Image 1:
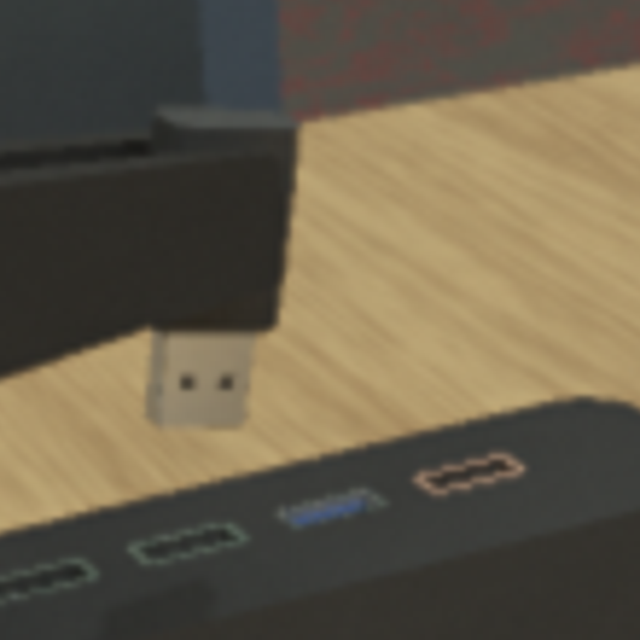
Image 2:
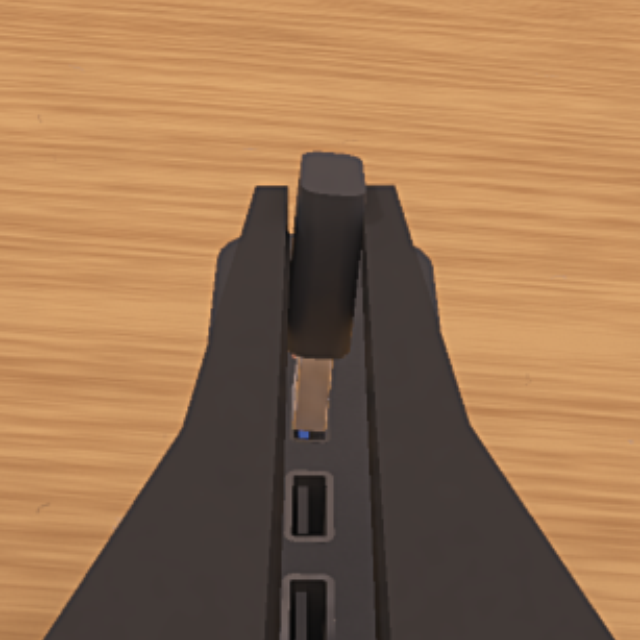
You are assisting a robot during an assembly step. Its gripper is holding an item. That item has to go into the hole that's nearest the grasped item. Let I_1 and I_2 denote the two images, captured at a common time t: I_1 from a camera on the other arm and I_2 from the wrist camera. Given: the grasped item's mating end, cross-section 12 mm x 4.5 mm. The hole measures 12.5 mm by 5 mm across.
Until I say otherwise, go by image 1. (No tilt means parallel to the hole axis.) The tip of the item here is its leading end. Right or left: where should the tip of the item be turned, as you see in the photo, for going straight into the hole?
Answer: right

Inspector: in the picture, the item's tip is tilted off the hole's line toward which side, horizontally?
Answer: Left

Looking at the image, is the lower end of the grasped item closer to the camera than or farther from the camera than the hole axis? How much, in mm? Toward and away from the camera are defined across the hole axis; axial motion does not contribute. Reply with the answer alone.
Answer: farther, 2 mm

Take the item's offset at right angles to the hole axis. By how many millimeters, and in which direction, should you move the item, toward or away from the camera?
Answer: 2 mm toward the camera

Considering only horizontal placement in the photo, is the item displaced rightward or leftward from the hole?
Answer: It's displaced rightward.

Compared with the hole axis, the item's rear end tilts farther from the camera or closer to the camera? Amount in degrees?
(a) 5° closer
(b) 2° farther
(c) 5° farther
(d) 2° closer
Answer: b

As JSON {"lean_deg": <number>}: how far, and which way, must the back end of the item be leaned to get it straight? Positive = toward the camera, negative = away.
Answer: {"lean_deg": 2}

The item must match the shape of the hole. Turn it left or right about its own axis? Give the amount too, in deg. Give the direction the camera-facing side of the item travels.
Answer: 0°
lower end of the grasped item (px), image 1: [194, 421]
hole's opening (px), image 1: [187, 543]
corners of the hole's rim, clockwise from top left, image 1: [134, 548], [223, 526], [240, 539], [150, 561]
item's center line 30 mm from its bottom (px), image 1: [222, 166]
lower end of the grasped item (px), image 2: [308, 410]
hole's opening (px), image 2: [309, 505]
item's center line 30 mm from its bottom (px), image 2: [329, 209]
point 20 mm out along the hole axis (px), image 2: [316, 392]
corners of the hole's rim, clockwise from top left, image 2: [292, 475], [326, 476], [327, 537], [291, 536]
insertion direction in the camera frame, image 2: [-0.06, 0.90, 0.44]
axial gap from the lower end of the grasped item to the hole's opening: 15 mm
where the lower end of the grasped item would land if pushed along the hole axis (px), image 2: [303, 493]
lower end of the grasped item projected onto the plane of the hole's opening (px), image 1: [202, 537]
